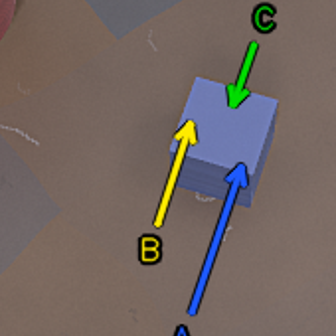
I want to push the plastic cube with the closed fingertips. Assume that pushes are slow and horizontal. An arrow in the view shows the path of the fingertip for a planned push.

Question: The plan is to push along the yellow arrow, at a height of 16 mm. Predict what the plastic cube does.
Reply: It slides, and turns clockwise by about 55° (seen from above).

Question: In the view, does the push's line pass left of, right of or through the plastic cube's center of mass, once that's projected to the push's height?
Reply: Left of it

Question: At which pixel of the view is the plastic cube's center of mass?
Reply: [223, 143]

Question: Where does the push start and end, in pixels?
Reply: From [157, 224] to [190, 124]
